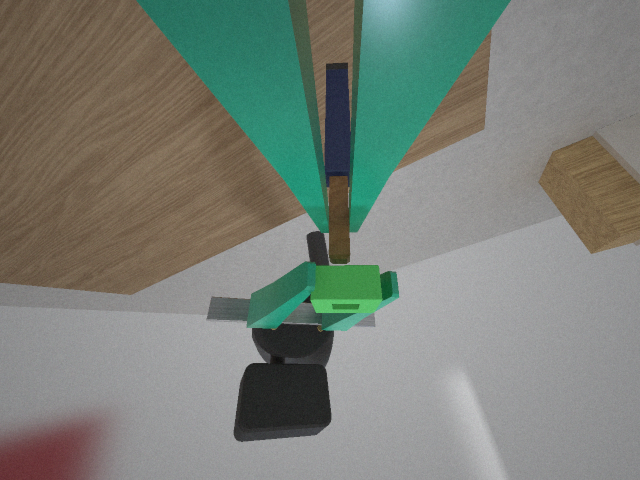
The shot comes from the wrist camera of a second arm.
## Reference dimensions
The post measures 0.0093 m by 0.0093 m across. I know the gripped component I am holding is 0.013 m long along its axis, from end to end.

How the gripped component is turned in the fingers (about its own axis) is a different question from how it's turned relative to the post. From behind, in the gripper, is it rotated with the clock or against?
against

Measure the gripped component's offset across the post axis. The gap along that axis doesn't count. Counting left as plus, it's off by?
-2 mm

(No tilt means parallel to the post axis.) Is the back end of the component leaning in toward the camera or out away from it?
toward

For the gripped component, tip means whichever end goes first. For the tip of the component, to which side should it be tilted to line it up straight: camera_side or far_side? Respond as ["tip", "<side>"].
["tip", "camera_side"]
